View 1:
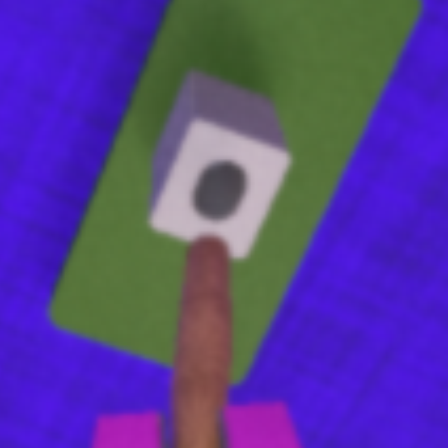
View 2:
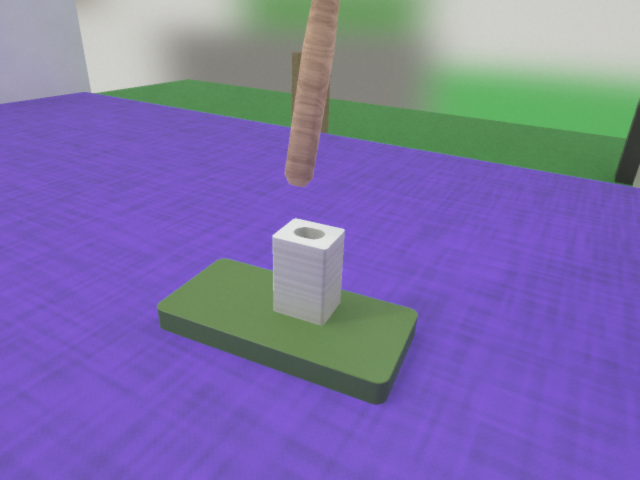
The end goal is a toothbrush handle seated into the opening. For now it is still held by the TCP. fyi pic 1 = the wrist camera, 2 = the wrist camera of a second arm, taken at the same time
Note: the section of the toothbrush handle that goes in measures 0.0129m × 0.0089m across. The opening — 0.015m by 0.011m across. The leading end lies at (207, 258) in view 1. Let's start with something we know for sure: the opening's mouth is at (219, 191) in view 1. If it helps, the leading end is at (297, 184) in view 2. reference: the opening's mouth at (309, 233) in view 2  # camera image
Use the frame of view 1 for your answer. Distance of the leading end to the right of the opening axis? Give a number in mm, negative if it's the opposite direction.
-4.1
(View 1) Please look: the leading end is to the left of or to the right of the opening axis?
left
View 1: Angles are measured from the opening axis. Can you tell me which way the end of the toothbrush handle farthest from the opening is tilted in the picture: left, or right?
Left
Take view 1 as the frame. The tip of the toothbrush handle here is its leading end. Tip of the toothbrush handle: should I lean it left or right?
Left.
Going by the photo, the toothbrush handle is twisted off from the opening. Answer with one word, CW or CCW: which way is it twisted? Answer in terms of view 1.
CCW
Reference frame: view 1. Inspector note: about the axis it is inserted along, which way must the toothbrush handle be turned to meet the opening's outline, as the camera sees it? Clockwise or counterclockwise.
clockwise
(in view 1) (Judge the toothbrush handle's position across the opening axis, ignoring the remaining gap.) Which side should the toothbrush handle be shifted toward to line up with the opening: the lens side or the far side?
the lens side
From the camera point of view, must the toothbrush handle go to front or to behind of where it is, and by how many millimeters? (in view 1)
To front, 5.7 mm
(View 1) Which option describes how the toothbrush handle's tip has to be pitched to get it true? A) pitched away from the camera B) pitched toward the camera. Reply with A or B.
B
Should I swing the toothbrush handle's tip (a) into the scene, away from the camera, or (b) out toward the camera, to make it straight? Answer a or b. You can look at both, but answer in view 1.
b
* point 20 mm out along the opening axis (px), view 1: (224, 226)
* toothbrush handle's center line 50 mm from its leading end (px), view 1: (202, 348)
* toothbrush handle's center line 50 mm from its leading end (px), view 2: (315, 68)
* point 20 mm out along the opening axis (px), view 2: (310, 192)
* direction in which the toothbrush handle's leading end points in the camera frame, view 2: [-0.17, 0.91, 0.39]
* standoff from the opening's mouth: 22.3 mm
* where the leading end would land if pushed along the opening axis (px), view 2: (296, 229)
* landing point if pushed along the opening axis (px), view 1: (203, 216)
